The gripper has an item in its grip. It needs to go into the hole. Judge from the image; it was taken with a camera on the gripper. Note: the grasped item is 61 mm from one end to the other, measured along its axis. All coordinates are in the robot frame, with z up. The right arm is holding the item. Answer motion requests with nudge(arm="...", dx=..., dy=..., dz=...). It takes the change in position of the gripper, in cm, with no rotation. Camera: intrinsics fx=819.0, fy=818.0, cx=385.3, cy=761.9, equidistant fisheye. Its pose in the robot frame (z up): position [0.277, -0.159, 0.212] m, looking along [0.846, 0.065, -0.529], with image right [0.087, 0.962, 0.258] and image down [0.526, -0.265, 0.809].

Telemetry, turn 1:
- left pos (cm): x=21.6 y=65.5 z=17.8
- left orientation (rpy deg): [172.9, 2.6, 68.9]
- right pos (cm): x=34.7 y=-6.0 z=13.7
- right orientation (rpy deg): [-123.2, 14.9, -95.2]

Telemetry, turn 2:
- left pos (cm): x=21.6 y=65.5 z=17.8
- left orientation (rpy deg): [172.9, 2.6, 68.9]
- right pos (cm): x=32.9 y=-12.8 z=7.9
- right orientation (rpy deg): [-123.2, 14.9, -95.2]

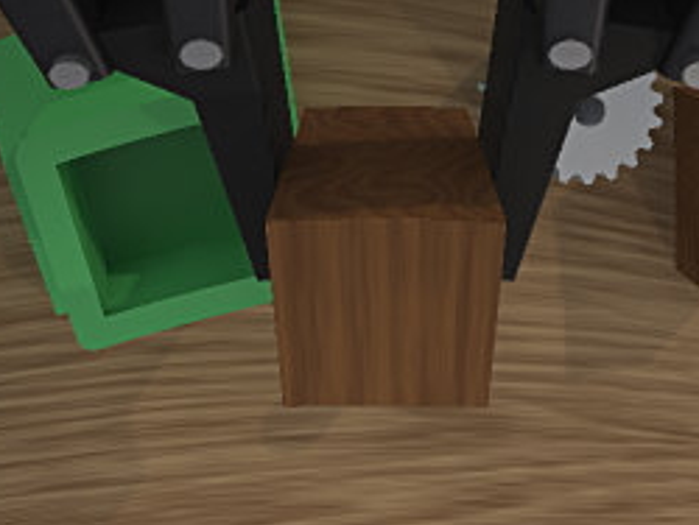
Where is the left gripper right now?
x=21.6 y=65.5 z=17.8
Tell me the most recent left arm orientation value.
[172.9, 2.6, 68.9]
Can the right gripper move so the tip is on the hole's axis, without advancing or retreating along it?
nudge(arm="right", dx=0.1, dy=-4.1, dz=0.0)
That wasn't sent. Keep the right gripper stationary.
nudge(arm="right", dx=0.0, dy=0.0, dz=0.0)
